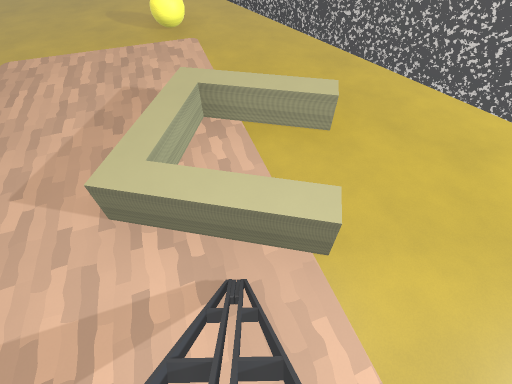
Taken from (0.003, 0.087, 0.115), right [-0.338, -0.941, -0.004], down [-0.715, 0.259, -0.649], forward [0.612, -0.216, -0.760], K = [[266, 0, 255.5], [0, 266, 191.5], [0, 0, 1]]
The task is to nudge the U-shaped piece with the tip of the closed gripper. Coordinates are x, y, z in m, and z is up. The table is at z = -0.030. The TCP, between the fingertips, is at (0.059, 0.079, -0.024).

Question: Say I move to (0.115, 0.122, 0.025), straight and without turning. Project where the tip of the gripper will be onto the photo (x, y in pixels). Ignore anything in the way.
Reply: (111, 166)

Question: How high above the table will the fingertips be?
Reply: 0.055 m

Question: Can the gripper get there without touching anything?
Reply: Yes

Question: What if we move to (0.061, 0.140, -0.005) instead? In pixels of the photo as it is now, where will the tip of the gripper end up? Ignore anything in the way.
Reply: (96, 308)
